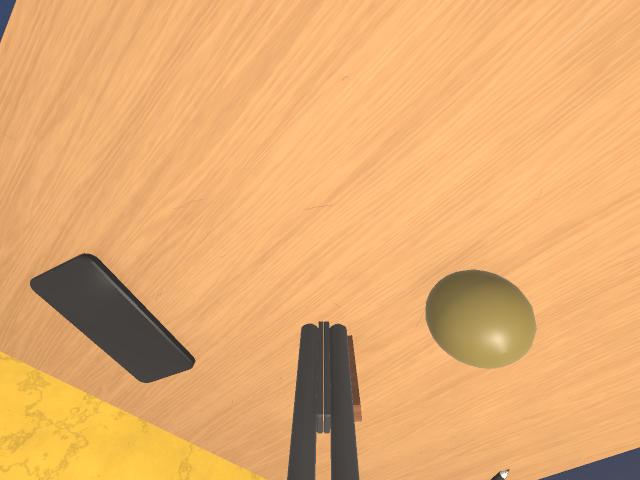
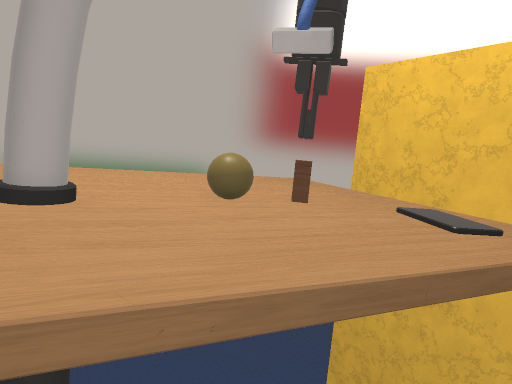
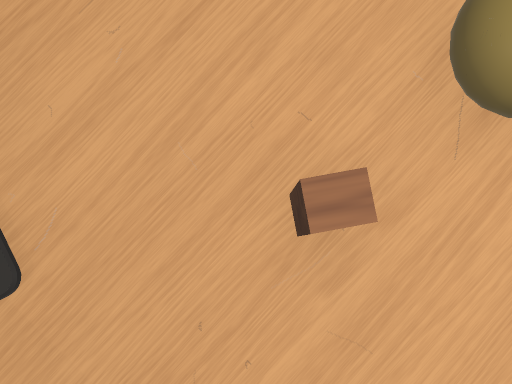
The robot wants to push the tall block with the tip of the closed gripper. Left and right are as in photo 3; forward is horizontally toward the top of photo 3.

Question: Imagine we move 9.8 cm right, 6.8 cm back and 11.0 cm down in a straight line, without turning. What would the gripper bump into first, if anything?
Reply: The ball
